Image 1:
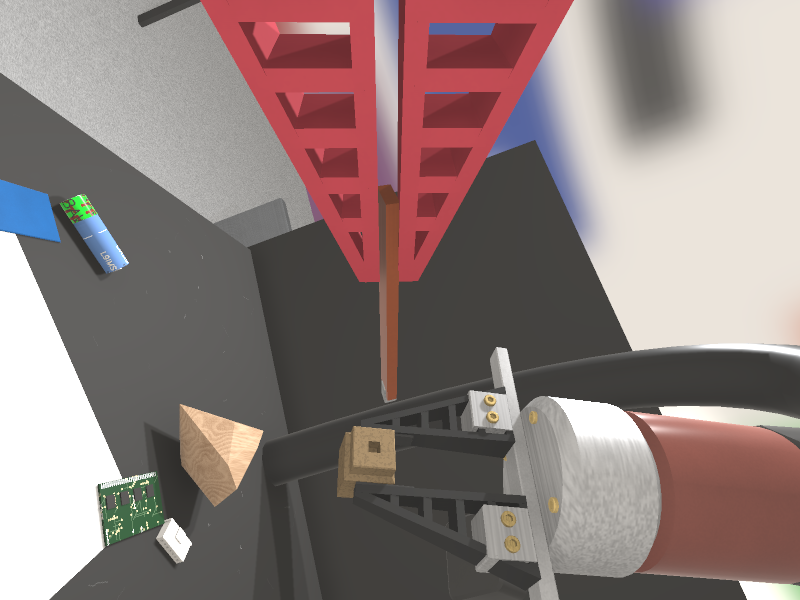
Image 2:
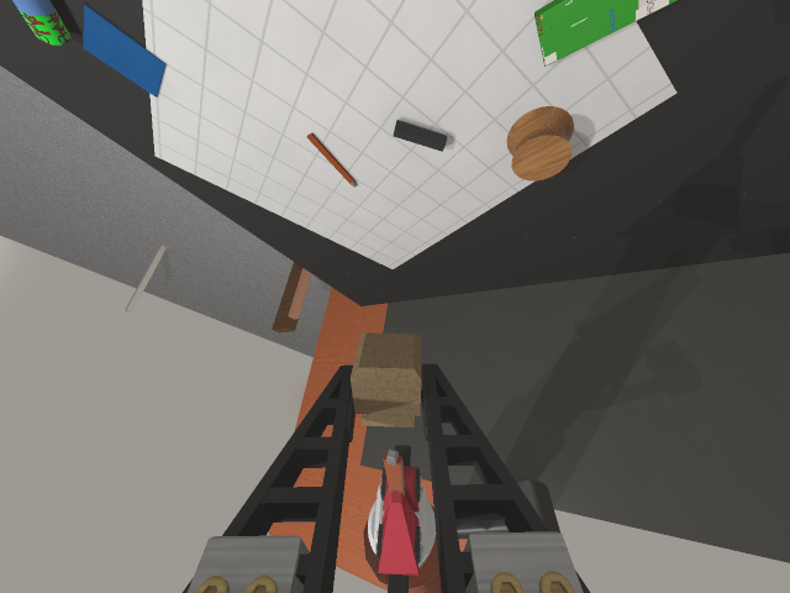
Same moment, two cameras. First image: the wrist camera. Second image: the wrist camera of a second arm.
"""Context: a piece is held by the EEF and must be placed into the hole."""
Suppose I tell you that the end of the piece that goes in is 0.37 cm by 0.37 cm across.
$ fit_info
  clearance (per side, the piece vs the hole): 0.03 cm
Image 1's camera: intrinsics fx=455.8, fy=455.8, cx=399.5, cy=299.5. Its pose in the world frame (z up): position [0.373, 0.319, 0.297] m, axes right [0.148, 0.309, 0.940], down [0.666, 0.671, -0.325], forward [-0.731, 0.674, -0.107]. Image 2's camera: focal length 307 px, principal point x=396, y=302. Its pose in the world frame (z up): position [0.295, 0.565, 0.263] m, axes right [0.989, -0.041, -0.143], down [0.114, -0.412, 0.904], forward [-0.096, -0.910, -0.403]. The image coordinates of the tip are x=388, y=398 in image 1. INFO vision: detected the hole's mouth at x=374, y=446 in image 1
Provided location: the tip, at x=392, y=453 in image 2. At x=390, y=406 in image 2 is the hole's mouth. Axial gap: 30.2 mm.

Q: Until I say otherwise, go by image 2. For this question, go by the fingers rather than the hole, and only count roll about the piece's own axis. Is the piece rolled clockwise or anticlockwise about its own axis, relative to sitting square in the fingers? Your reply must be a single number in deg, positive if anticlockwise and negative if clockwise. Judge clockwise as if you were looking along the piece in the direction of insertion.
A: 14
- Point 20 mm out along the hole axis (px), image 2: x=391, y=443
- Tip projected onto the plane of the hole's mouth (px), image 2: x=390, y=400
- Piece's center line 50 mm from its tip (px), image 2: x=396, y=486
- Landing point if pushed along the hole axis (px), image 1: x=367, y=446
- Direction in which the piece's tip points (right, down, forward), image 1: [-0.02, 0.71, 0.70]
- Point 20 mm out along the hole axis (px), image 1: x=388, y=417
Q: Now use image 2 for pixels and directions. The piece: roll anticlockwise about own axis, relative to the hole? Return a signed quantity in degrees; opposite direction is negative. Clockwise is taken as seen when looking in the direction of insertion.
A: 14
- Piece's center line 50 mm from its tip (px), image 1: x=388, y=280
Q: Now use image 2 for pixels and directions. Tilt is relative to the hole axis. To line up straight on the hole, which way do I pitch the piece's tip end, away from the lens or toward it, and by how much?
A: Away from the lens, 14°
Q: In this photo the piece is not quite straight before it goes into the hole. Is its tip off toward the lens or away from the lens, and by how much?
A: Toward the lens, 14°
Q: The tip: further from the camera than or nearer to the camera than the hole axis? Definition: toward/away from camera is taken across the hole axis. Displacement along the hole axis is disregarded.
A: Further
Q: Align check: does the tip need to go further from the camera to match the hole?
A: No
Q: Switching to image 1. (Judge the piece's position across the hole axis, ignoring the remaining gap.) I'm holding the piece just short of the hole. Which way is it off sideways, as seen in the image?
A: Left.
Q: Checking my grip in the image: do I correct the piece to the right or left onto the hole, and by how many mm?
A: Right, 2.3 mm
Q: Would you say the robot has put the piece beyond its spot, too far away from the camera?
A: No
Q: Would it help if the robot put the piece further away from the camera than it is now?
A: Yes
